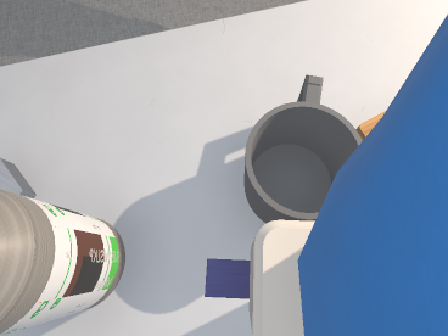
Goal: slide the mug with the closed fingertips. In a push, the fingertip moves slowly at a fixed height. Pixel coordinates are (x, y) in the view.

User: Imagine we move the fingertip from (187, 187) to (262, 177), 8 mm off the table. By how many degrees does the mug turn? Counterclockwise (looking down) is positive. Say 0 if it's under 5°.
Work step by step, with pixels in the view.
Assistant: In the view, it goes mostly right.
The center of mass is at (296, 166). Projected to the push's height, it's at (291, 174).
The push's line passes through the center of mass.
Pushing right, through the center of mass, slides it with almost no turn.
Answer: 0
